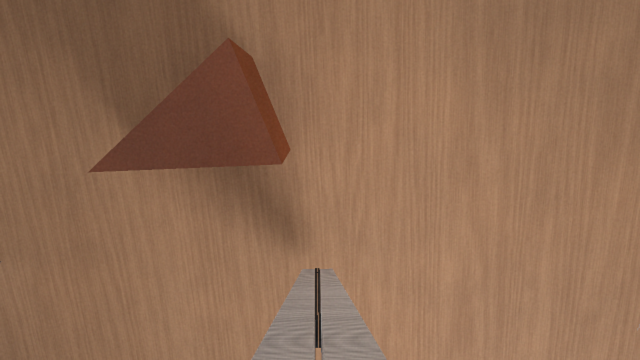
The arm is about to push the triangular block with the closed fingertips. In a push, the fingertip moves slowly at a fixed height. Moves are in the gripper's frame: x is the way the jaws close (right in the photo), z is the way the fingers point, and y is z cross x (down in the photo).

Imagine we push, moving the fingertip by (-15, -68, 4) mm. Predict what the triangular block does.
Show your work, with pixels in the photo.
The push goes from (317, 279) to (274, 110).
In the photo, it goes mostly up.
The center of mass is at (216, 124). Projected to the push's height, it's at (221, 123).
The push's line passes right of the center of mass.
Pushing up, right of the center of mass, turns it counterclockwise.
Answer: It slides, and turns counterclockwise by about 35° (seen from above).
